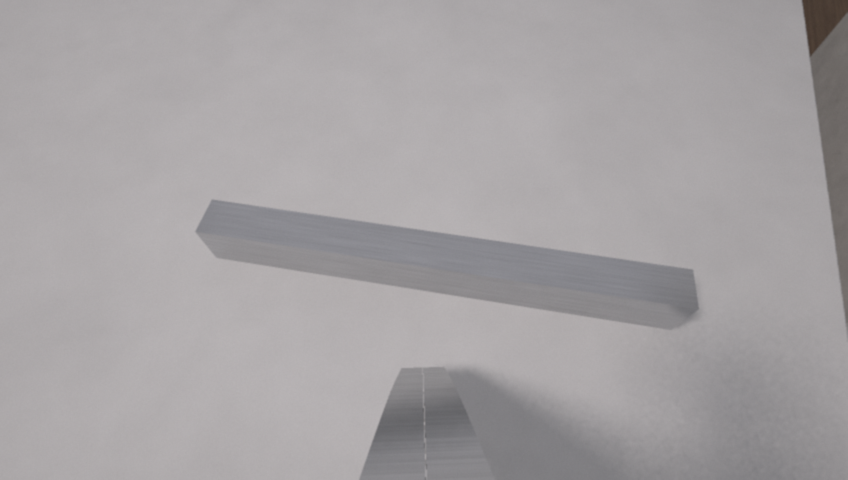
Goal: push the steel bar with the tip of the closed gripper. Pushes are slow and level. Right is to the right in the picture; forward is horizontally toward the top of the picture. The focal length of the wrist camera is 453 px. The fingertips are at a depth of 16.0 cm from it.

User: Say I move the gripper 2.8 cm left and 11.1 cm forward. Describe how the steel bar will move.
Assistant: It slides, and turns clockwise by about 30° (seen from above).

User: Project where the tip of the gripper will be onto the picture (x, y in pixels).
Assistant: (366, 154)

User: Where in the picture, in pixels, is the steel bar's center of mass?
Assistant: (436, 263)

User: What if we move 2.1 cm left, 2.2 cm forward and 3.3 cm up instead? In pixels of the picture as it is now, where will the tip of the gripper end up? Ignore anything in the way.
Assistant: (354, 293)

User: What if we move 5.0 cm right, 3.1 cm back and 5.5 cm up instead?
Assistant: (658, 479)
